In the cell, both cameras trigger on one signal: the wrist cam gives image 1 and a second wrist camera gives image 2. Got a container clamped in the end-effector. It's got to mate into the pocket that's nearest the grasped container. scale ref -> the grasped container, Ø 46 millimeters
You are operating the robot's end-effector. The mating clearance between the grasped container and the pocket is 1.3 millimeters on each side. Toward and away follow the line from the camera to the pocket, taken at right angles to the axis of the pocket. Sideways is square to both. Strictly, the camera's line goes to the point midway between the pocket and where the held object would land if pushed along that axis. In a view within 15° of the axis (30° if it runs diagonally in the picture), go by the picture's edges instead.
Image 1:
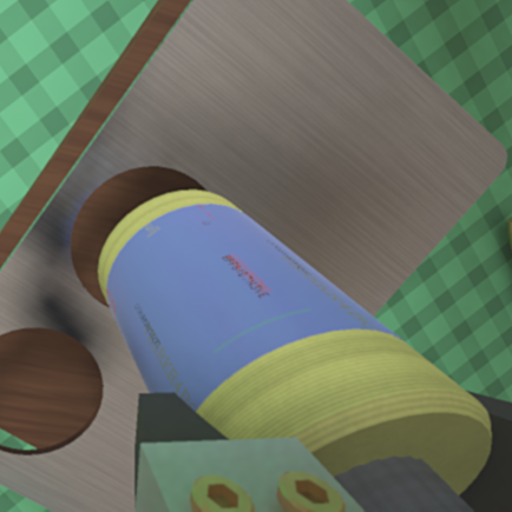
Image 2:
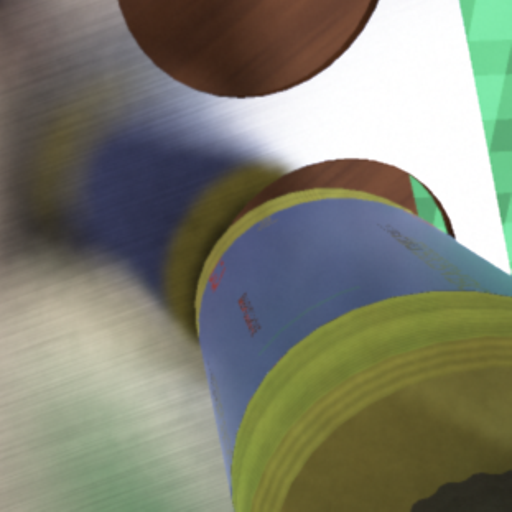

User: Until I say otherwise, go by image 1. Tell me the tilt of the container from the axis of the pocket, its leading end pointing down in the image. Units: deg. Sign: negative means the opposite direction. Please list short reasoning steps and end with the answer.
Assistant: Leading end at [170, 256]
50 mm back along its center line: [278, 396]
If it were straight, that would be at [273, 340]
The difference has a component of 63.3 px down in the image
At about 4.69 px/mm, that's 63.3 / 4.69 = 13.5 mm
Its tail end leans asin(13.5 / 50) = 16° that way, so its leading end points up in the image
Final answer: -16

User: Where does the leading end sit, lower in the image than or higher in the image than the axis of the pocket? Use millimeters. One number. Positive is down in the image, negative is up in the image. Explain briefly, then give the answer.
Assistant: Leading end at [170, 256], pocket at [147, 243]
Gap along the axis ≈ 6.1 mm
Pushed straight in, it lands at [162, 250]
Its miss has a component of 7.4 px down in the image
Scale that way ≈ 3.05 px/mm
Offset = 7.4 / 3.05 = 2.4 mm
Final answer: +2.4

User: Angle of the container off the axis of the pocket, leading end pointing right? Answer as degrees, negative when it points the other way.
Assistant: -5

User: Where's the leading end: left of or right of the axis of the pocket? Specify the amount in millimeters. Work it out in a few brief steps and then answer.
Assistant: Leading end at [170, 256], pocket at [147, 243]
Gap along the axis ≈ 6.1 mm
Pushed straight in, it lands at [162, 250]
Its miss has a component of 16.2 px right
Scale that way ≈ 3.11 px/mm
Offset = 16.2 / 3.11 = 5.2 mm
Final answer: right, 5.2 mm
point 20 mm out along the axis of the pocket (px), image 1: [172, 264]
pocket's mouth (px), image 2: [335, 280]
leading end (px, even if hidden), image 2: [324, 309]
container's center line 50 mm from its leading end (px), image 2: [432, 465]
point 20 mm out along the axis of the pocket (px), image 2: [400, 331]
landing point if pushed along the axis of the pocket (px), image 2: [308, 295]

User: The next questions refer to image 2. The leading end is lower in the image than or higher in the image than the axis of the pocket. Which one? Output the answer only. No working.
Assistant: lower

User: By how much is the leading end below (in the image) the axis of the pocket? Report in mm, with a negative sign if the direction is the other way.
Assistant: +5.3
